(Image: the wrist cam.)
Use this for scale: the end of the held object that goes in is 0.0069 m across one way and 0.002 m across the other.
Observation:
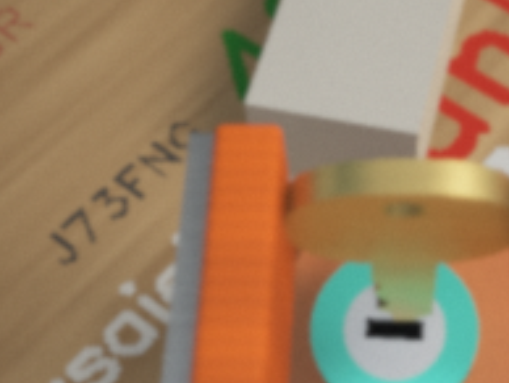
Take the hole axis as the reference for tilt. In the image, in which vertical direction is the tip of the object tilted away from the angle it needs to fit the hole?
Down

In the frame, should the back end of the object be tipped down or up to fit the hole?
down

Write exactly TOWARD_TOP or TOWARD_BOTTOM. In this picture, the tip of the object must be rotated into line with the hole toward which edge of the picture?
TOWARD_TOP

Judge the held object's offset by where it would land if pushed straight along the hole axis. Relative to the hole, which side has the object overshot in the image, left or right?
Right

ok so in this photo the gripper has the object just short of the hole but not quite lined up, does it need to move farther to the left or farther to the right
farther to the left

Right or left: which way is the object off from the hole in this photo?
It's off to the right.
